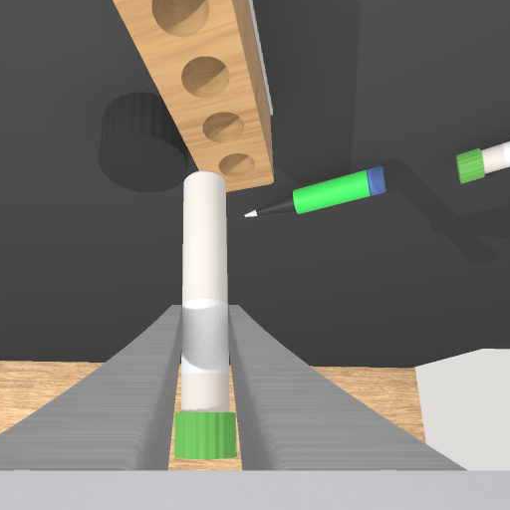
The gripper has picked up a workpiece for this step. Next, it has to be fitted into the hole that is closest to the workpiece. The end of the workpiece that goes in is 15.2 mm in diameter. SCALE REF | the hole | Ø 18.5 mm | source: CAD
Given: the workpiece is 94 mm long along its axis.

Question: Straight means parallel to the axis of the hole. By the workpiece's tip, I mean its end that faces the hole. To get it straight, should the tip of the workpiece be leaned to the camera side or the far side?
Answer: Lean it 1.7° to the far side.
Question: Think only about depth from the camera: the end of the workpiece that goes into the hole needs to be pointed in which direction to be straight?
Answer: Away from the camera
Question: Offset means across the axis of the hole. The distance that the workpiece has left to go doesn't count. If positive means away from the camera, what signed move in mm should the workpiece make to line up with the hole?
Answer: -4 mm
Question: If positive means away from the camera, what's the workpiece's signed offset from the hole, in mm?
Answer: +4 mm
